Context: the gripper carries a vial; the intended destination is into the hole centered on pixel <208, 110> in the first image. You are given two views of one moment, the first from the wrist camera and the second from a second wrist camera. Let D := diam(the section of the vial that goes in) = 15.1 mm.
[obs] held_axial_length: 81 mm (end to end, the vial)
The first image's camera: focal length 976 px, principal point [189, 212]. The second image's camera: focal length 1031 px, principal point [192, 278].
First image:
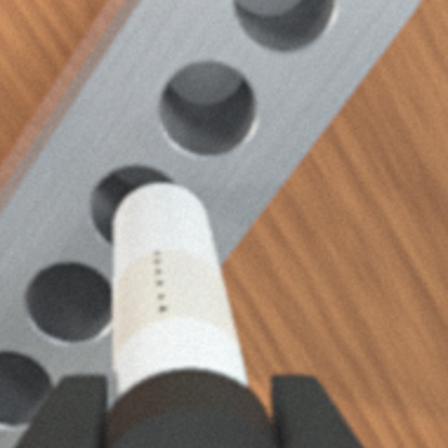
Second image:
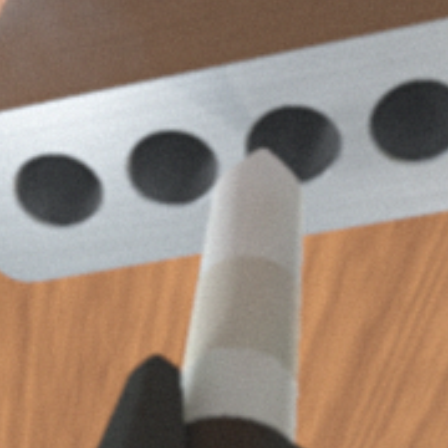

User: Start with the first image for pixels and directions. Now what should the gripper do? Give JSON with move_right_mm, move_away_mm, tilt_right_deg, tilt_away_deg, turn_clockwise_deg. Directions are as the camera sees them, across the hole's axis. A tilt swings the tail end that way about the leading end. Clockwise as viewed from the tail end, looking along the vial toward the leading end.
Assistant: {"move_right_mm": 8.4, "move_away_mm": -14.9, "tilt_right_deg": -4, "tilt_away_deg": 0, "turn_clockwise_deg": 0}
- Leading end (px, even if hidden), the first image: [157, 199]
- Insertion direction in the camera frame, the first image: [0.00, -0.36, 0.93]
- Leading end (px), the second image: [262, 158]
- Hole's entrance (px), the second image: [172, 170]
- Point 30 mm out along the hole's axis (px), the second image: [160, 273]
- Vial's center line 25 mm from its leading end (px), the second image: [254, 239]
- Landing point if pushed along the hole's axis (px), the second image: [262, 147]
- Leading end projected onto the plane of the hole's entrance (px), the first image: [158, 191]
